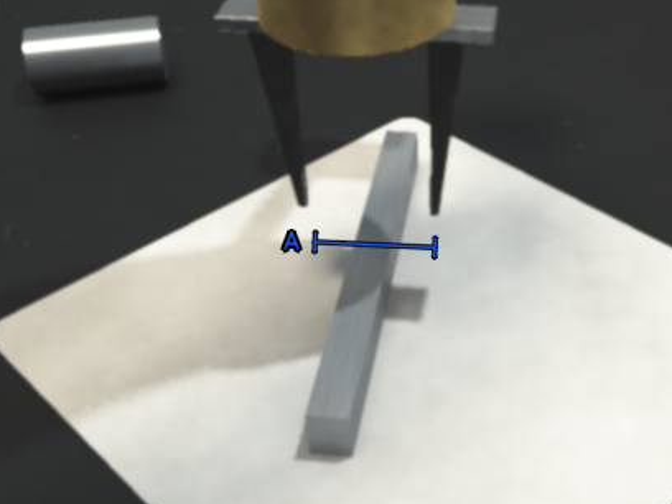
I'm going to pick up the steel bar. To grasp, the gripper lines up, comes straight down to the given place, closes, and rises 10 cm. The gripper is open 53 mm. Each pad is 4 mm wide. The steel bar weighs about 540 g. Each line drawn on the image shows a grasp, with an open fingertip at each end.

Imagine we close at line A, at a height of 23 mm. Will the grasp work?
No.
